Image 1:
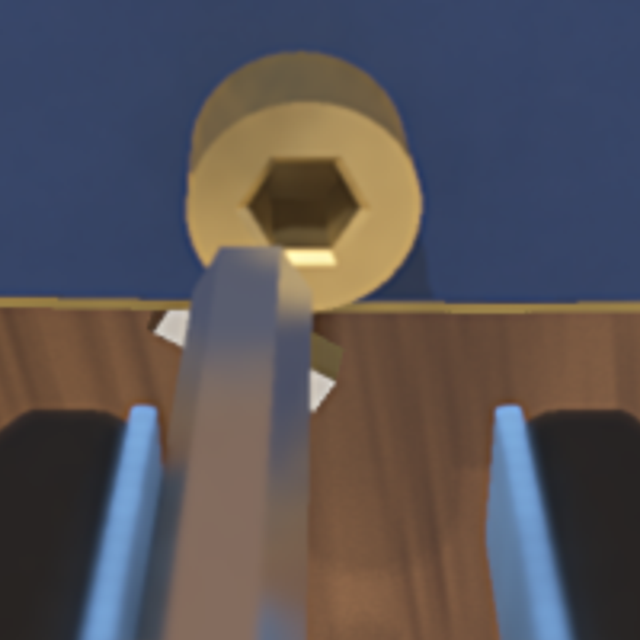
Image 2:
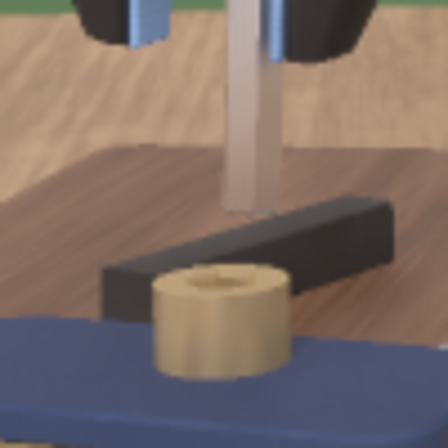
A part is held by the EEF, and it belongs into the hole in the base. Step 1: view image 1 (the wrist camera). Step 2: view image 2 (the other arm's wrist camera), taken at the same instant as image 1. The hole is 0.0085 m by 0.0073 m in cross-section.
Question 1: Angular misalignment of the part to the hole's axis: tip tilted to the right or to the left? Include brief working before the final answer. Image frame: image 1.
Tip at [252, 287]
30 mm back along its center line: [224, 591]
If it were straight, that would be at [260, 592]
The difference has a component of 36.6 px to the left
At about 20.65 px/mm, that's 36.6 / 20.65 = 1.8 mm
Its rear end leans asin(1.8 / 30) = 3° that way, so its tip points to the right
Final answer: right
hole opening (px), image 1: [304, 211]
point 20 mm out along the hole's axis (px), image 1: [319, 359]
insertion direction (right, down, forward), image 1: [-0.06, -0.42, 0.91]
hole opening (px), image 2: [220, 280]
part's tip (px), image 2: [250, 210]
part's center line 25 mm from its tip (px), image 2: [256, 17]
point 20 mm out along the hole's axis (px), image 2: [216, 126]
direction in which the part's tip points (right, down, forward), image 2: [-0.06, 0.99, 0.15]
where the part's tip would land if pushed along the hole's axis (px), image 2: [252, 280]
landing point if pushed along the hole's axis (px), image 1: [251, 226]
